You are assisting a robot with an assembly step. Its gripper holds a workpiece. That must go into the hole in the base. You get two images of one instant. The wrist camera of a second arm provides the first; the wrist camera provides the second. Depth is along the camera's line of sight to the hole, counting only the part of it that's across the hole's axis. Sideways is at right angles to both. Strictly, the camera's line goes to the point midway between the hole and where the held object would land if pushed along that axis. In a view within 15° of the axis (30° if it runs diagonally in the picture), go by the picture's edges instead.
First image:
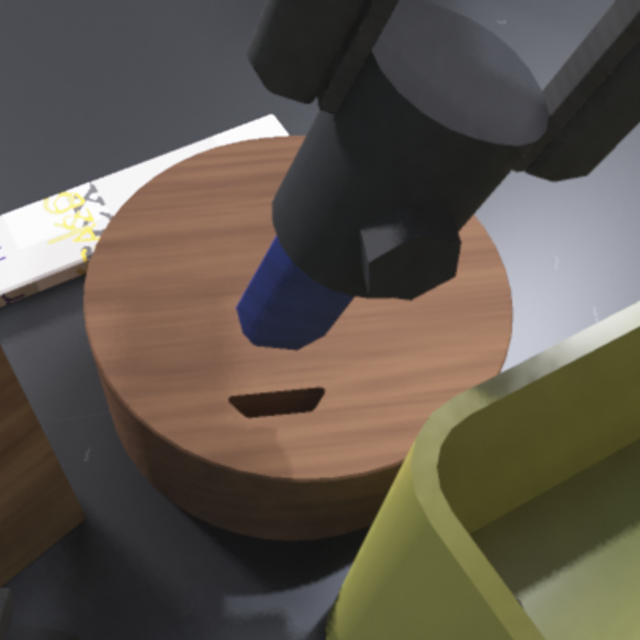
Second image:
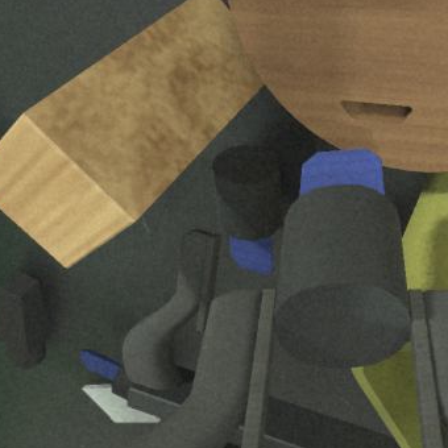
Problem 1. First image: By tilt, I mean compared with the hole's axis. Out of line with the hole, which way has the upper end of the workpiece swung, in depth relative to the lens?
Away from the lens

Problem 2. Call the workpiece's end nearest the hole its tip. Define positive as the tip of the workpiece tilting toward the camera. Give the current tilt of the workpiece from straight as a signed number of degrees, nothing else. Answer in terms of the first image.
4

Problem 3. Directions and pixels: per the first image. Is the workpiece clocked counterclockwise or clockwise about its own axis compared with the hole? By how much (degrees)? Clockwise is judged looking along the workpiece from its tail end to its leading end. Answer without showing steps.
0°

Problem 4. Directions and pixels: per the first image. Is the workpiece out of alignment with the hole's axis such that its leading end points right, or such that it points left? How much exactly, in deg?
19° left

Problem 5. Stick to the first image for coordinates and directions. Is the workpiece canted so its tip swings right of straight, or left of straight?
Left

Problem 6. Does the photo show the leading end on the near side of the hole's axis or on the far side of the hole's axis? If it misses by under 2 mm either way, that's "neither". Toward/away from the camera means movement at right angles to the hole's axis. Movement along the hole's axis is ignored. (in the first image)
neither
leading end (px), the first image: (275,341)
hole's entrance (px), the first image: (278,403)
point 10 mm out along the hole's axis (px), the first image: (281,370)
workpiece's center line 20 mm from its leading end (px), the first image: (338,249)
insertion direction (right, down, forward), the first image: [0.01, 0.41, 0.91]
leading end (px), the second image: (342,154)
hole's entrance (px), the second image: (375,112)
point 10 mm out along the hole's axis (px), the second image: (361,135)
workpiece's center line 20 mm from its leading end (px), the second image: (342,218)
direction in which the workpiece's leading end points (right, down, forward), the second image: [0.00, -0.62, 0.79]
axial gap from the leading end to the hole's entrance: 17.9 mm
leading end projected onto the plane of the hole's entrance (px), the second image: (369,111)
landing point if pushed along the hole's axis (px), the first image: (269,403)

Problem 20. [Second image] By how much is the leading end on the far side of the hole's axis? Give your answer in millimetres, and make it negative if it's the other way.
+0.7

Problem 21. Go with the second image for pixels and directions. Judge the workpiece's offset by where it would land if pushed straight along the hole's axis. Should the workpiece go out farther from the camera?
No
